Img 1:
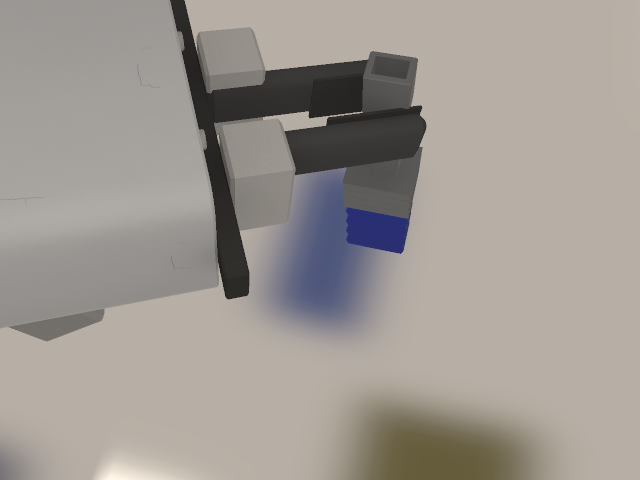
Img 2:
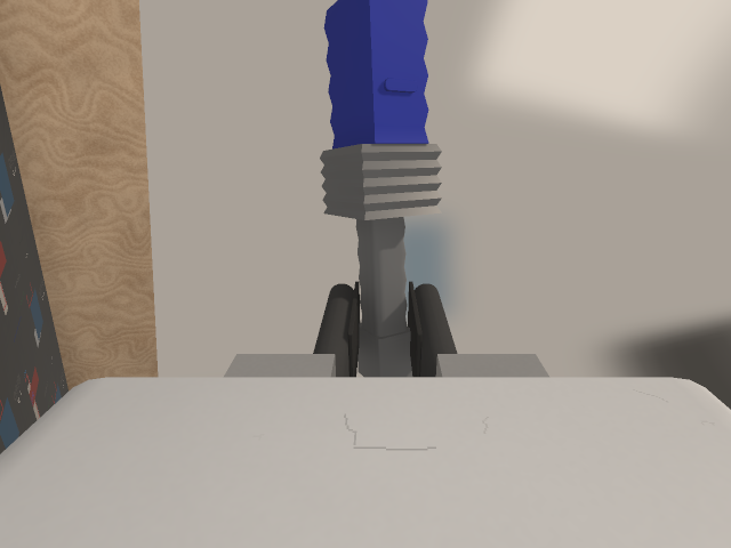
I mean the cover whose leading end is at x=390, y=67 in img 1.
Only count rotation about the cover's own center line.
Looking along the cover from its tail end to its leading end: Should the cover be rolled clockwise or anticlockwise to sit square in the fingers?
Clockwise

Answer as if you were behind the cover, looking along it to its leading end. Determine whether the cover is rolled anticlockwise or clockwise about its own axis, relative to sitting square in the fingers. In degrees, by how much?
Anticlockwise, 29°

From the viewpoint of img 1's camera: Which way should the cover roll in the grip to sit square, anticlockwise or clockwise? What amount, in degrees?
Anticlockwise, 29°

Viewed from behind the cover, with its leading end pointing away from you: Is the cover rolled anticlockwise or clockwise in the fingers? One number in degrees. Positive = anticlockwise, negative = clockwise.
29
